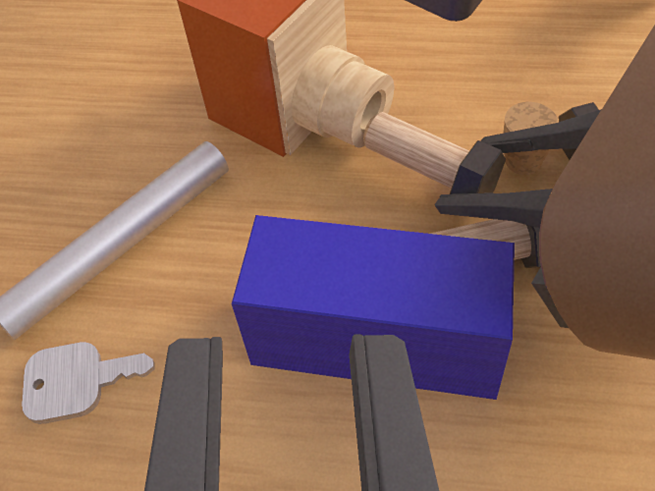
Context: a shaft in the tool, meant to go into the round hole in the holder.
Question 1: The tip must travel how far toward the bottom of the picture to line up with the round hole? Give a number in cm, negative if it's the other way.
-0.6

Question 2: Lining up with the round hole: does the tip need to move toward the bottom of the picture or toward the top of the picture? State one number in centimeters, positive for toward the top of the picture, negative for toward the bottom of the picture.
0.6

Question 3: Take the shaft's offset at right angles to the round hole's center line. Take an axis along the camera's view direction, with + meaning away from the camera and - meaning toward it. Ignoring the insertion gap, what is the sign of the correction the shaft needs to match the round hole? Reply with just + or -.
-

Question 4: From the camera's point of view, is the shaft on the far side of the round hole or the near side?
The far side

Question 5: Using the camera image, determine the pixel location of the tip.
(371, 128)

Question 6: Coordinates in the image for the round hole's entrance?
(373, 111)

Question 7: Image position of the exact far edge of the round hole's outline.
(380, 114)

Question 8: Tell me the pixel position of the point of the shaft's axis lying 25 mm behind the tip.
(426, 153)

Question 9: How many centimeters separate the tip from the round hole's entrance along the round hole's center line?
0.1 cm

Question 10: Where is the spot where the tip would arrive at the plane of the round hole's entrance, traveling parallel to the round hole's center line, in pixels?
(368, 127)
